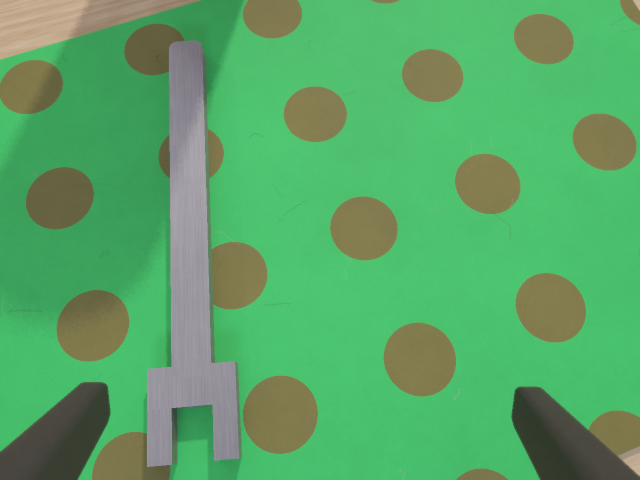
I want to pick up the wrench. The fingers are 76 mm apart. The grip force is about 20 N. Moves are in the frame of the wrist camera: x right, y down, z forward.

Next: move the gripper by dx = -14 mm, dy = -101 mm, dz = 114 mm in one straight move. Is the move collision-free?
Yes
